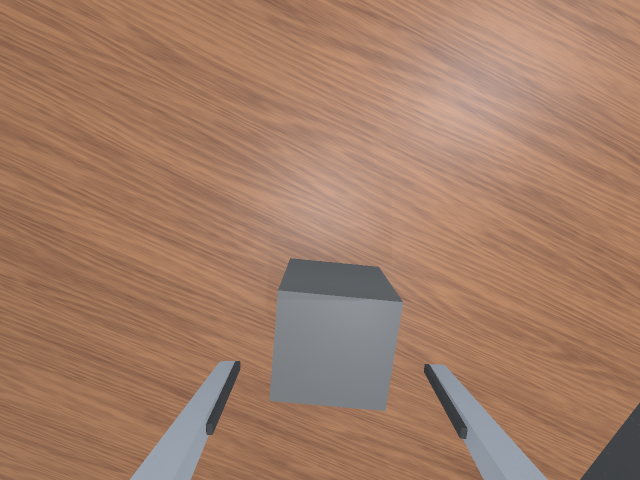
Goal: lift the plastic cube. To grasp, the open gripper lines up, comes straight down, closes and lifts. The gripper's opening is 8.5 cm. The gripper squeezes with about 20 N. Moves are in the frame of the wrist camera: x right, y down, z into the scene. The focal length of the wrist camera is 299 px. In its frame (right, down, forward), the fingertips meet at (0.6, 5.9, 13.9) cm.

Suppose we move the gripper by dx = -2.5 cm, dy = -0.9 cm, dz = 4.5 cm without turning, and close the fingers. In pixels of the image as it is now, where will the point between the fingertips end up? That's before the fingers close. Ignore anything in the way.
(289, 320)

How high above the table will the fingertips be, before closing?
2.8 cm

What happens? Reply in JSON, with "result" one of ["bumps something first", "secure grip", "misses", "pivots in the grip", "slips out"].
{"result": "bumps something first"}

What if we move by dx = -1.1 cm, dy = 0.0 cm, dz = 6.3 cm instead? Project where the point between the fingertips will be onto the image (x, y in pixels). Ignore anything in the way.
(312, 326)

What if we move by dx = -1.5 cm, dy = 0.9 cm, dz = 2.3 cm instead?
(302, 364)

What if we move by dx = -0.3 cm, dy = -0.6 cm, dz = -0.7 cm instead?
(326, 359)

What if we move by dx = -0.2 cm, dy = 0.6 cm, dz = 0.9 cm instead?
(327, 371)

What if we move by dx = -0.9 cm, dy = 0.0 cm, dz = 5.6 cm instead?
(314, 329)

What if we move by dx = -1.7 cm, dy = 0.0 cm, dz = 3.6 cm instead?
(300, 339)

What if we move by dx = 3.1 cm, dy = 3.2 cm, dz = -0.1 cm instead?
(399, 436)

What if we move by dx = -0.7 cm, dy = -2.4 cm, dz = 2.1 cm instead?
(317, 303)
